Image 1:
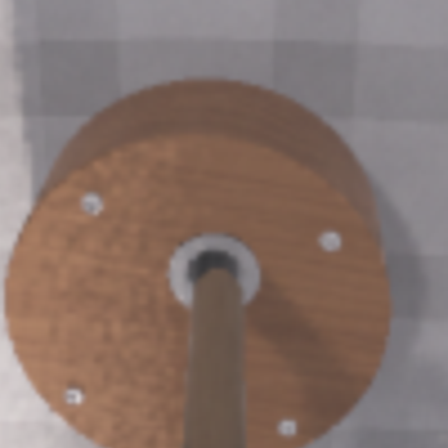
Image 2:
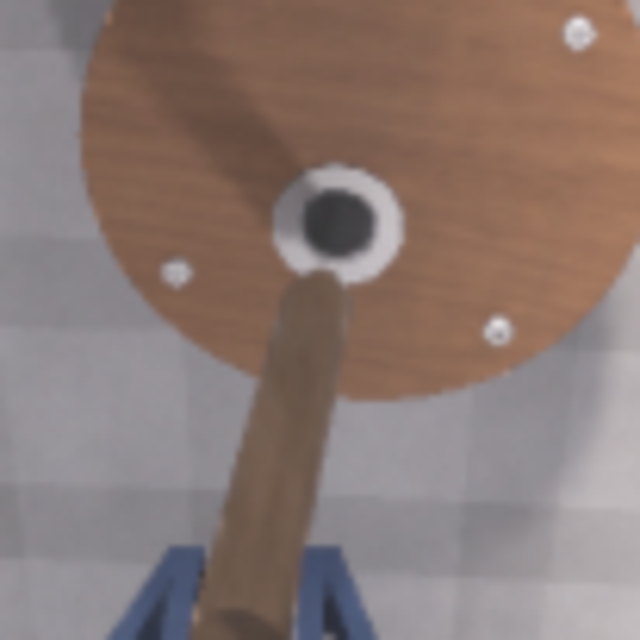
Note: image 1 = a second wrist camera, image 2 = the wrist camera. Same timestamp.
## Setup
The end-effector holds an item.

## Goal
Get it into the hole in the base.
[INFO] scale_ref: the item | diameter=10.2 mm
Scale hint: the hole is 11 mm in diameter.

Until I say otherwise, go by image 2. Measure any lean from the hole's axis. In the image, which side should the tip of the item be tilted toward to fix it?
Left

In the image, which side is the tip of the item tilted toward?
Right

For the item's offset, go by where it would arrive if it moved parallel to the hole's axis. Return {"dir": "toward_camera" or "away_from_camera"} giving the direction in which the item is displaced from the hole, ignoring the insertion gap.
{"dir": "away_from_camera"}
